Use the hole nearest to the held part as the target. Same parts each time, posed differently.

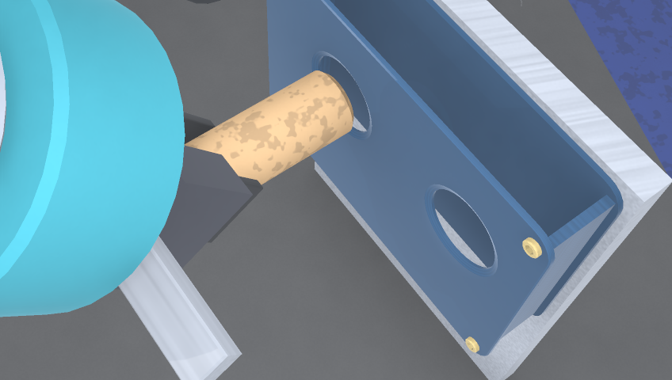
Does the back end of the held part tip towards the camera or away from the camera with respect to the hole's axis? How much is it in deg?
0°
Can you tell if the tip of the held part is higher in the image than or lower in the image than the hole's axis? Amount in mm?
0 mm
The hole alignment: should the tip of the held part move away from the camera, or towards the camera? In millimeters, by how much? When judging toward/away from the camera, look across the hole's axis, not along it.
0 mm
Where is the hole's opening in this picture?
(340, 96)

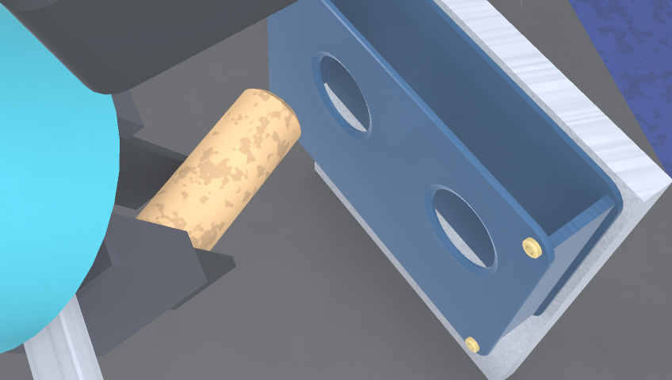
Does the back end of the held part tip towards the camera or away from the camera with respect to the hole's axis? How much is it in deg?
Towards, 10°
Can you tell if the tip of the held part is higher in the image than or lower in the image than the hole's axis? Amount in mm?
Higher, 6 mm
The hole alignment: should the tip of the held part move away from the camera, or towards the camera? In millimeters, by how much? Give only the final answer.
Towards, 1 mm
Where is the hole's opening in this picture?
(340, 96)
